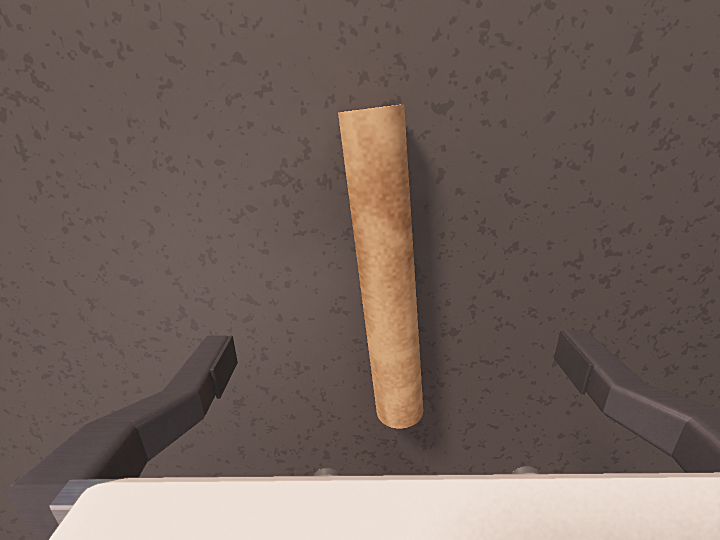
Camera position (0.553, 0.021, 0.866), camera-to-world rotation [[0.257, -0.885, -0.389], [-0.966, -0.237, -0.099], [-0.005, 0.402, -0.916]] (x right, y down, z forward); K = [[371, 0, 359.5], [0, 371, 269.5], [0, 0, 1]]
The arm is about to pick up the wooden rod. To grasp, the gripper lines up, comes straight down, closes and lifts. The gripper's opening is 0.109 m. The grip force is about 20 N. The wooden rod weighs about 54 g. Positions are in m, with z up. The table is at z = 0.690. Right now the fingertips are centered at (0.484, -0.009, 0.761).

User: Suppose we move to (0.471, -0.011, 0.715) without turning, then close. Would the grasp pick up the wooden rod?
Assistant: No
